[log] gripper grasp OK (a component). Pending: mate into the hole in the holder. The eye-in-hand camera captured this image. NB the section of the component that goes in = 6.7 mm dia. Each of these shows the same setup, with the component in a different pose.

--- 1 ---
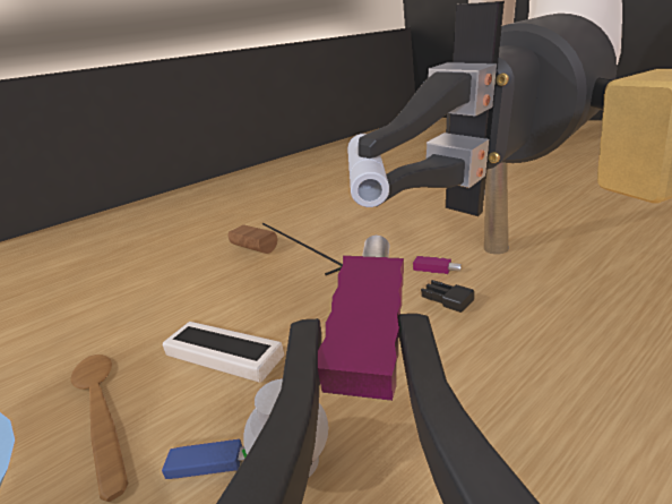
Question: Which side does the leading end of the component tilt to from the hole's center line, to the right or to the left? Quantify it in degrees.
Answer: 11° right

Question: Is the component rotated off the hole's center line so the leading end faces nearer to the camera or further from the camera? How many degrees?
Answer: 6° nearer

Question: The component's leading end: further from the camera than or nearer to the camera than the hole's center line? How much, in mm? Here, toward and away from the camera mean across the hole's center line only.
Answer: 6.8 mm further
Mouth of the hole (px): (370,190)
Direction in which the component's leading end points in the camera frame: [0.18, -0.58, 0.79]

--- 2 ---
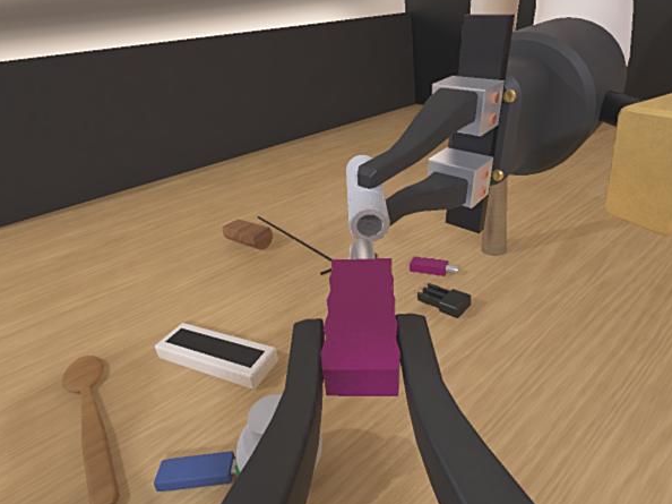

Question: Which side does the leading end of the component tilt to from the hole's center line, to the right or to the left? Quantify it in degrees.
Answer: 3° right

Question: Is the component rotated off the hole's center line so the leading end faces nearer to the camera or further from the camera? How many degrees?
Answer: 2° nearer

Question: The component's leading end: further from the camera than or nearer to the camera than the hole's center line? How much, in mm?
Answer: 1.5 mm further
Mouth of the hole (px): (369,225)
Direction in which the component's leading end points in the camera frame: [0.06, -0.54, 0.84]

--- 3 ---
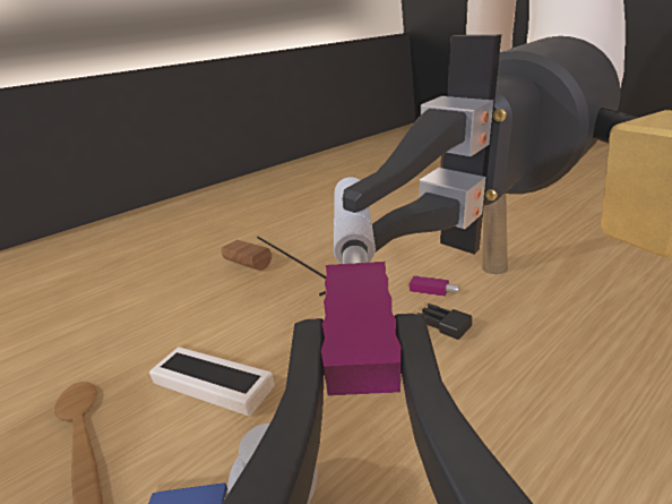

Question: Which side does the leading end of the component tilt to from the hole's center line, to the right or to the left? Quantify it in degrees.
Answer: 0°

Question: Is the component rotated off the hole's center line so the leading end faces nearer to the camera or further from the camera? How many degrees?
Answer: 0°

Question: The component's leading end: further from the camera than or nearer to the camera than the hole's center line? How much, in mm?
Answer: 0.0 mm
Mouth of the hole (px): (354,251)
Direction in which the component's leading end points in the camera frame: [0.01, -0.48, 0.88]

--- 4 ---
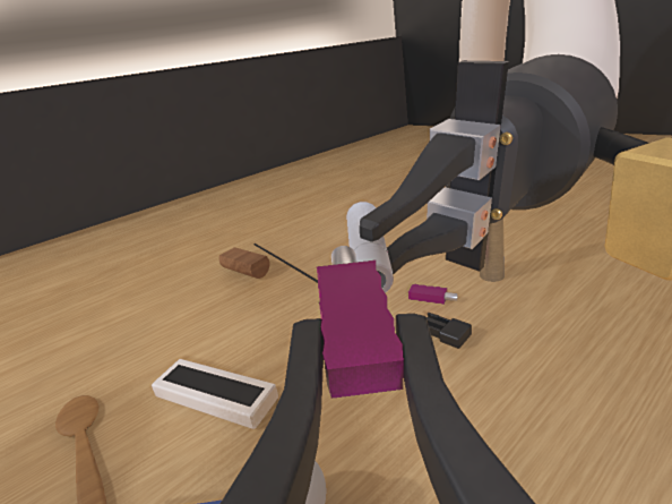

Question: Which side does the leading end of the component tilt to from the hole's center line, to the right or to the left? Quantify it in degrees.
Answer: 4° left

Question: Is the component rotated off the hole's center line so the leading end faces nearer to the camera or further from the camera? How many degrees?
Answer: 1° nearer

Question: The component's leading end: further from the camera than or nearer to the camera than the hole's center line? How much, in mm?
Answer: 9.9 mm nearer
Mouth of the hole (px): (373,281)
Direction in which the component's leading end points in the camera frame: [-0.08, -0.48, 0.87]

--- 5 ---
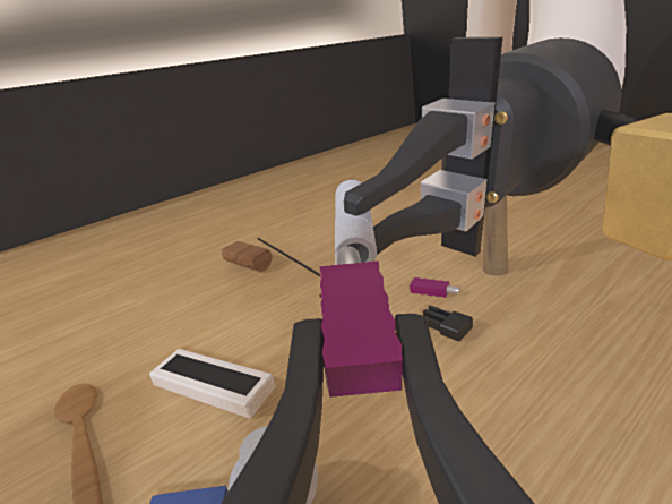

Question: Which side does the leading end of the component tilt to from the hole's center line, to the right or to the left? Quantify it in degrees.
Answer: 3° left

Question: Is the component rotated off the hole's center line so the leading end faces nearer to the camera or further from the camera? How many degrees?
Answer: 0°

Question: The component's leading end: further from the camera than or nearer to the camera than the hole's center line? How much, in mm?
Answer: 0.6 mm nearer
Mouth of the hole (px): (355,254)
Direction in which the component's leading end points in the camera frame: [-0.05, -0.47, 0.88]

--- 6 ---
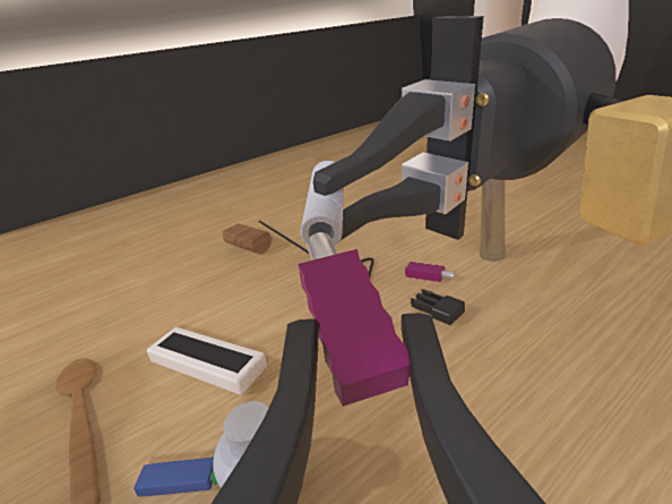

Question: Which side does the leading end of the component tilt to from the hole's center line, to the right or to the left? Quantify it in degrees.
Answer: 20° left

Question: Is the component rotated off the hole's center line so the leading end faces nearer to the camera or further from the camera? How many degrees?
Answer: 7° nearer

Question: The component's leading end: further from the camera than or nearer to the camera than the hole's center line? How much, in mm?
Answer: 1.9 mm nearer
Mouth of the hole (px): (321,233)
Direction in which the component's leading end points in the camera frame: [-0.29, -0.62, 0.73]

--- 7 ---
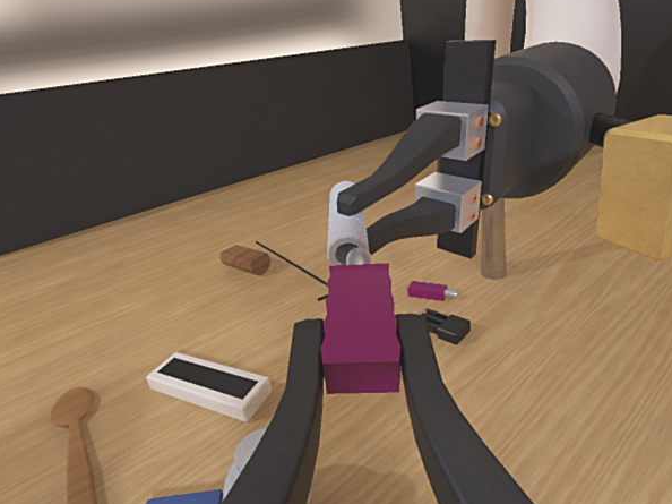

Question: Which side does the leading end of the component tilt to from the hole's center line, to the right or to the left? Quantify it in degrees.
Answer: 2° right

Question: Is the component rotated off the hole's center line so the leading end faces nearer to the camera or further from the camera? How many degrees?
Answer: 1° further
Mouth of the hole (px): (348,254)
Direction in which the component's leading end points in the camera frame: [0.04, -0.45, 0.89]

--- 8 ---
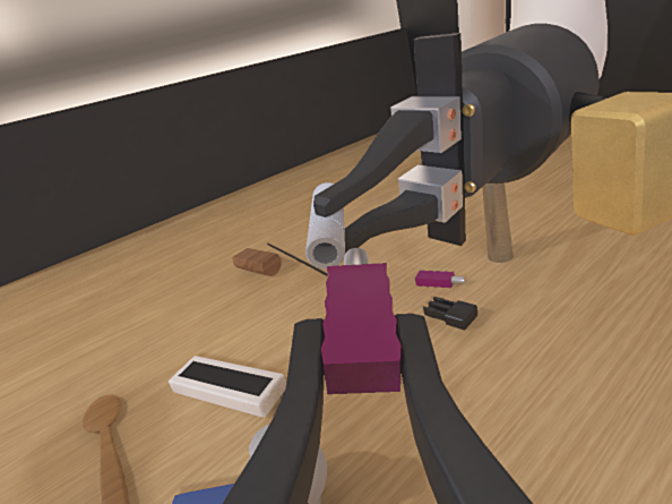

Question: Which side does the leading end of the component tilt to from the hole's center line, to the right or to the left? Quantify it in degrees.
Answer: 1° right

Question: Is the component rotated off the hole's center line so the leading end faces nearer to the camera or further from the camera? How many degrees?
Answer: 2° further

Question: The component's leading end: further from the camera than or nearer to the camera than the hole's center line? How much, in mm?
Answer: 3.8 mm nearer
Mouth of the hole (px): (325,253)
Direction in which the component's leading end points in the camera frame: [0.02, -0.45, 0.89]
